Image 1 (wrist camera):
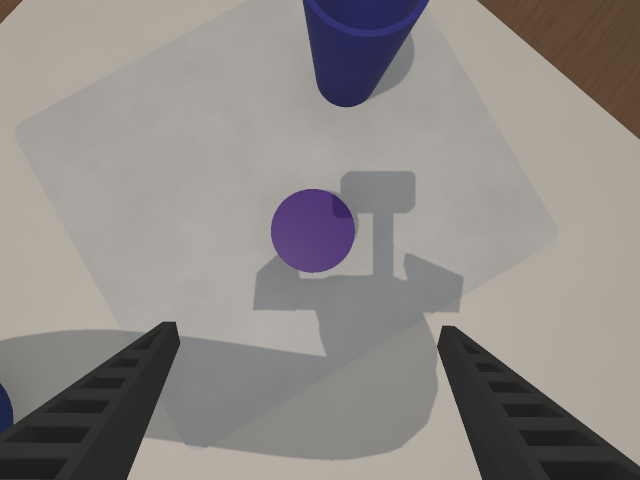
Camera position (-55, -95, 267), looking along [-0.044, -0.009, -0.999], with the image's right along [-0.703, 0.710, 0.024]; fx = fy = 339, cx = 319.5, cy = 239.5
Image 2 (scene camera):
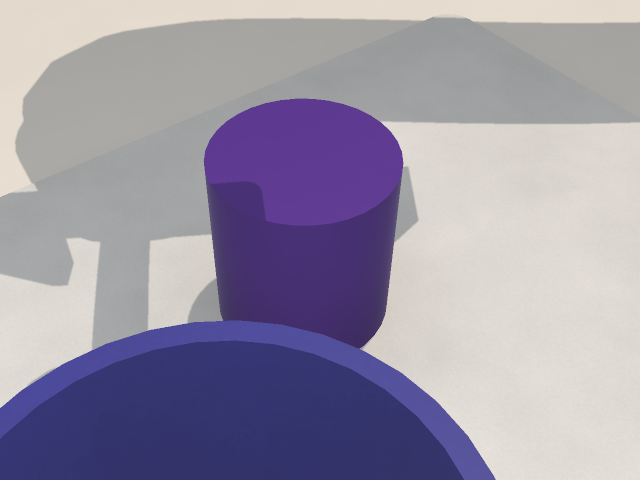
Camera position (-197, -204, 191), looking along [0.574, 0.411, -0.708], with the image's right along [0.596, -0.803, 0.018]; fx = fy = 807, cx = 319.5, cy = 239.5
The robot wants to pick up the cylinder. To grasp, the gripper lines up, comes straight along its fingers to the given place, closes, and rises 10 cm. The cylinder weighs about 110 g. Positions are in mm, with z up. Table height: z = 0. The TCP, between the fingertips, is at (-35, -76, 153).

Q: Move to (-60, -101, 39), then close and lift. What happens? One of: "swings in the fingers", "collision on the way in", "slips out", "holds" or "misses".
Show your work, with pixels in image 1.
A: Open fingertips: (245, 240) and (374, 242)
Their height above the table: 39 mm
Way in: clear.
The fingers overlap it by 22 mm from their tips.
Width at the pads: 51 mm
Once gripped, the pads press on it about 5° from head-on.
Weight: about 110 g
Center of mass: (312, 233)
The pads can hold that.
Answer: holds

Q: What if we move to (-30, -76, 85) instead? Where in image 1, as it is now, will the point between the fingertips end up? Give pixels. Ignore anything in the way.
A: (303, 310)

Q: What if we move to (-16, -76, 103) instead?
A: (282, 337)
